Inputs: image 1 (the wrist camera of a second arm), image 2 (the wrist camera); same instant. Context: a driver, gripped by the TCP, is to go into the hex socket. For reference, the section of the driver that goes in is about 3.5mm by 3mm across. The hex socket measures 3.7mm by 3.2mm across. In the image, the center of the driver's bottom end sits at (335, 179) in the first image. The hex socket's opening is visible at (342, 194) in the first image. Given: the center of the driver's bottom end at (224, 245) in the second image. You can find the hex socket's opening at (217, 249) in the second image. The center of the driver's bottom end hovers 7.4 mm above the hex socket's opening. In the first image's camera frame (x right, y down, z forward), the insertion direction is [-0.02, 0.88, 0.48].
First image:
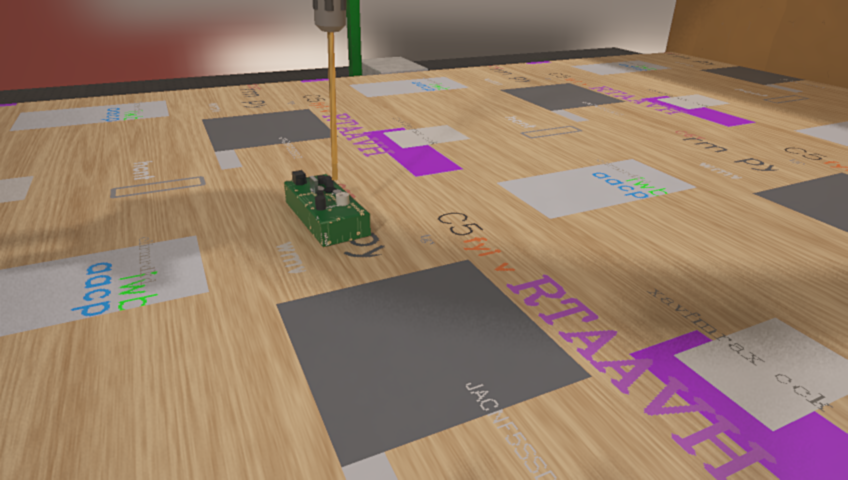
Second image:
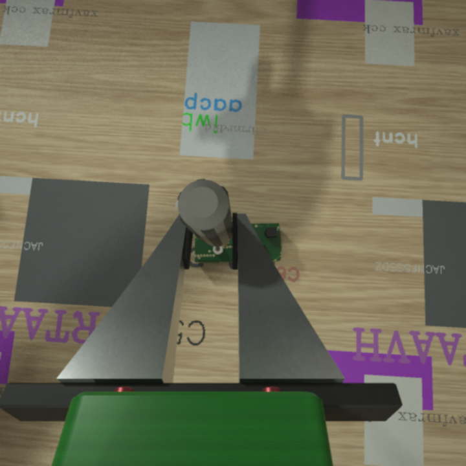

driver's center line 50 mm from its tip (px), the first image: (332, 89)
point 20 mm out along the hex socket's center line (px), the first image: (340, 160)
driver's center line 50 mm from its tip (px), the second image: (220, 237)
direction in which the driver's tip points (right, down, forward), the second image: [0.02, 0.12, 0.99]
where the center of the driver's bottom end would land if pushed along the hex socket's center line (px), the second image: (225, 246)
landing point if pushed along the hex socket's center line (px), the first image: (335, 191)

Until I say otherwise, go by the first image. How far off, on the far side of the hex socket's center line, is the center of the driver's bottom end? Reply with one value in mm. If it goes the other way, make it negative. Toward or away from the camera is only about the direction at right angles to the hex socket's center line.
+4.5

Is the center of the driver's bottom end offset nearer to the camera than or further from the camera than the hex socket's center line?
further

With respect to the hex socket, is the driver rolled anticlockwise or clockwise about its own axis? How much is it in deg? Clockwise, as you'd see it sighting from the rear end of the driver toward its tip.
Unclear from this view: probably between 27° clockwise and 23° anticlockwise. A closer look or another angle would help.

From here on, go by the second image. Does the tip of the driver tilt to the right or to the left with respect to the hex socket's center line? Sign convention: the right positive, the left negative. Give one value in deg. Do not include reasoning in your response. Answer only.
+1
